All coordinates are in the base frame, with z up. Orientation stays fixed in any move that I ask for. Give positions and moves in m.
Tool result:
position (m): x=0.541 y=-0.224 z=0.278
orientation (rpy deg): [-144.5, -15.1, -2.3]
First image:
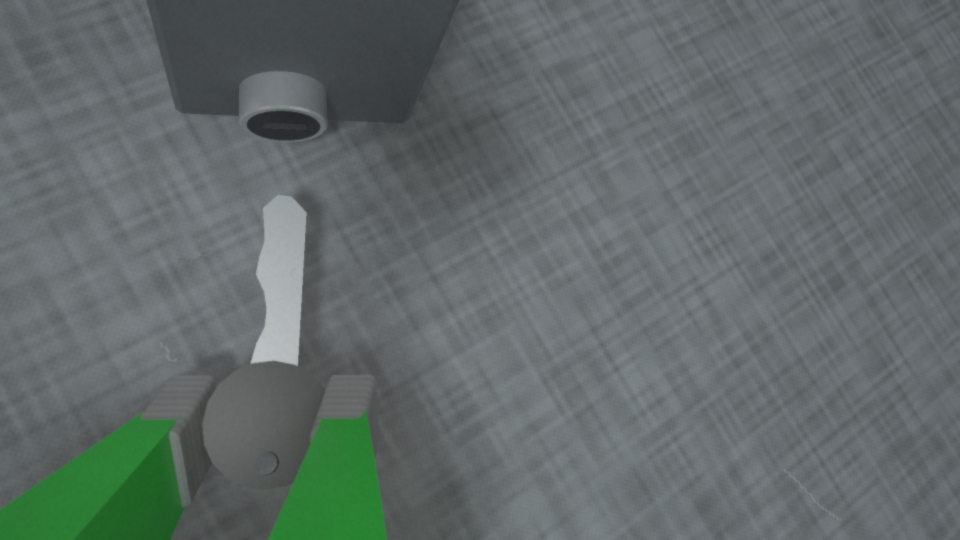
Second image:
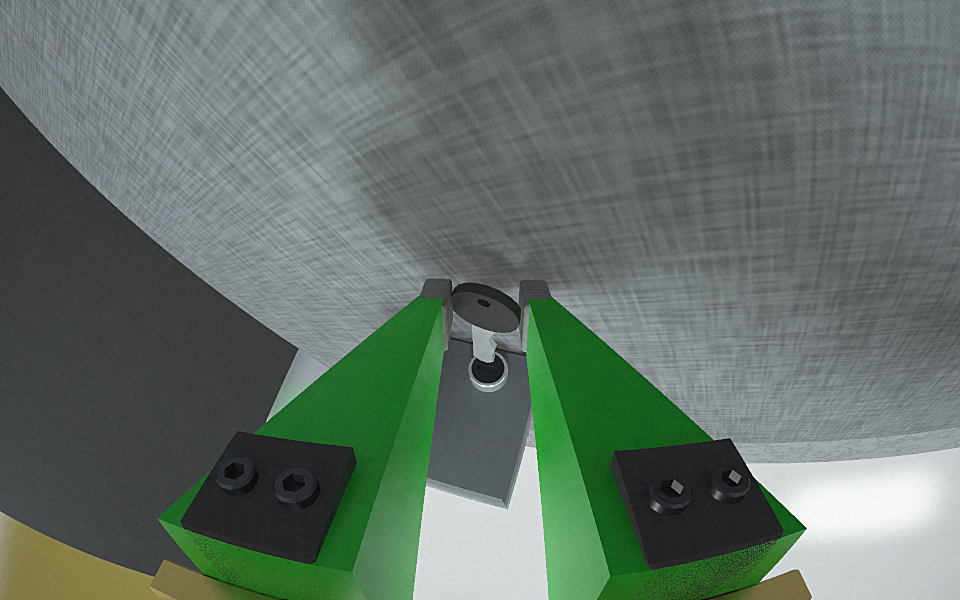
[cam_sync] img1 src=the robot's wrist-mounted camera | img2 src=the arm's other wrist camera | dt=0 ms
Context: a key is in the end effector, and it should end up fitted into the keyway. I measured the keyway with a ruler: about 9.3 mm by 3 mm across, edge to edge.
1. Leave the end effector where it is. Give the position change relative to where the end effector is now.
x=0.000 y=0.000 z=0.000

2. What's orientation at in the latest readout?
[-144.5, -15.1, -2.3]
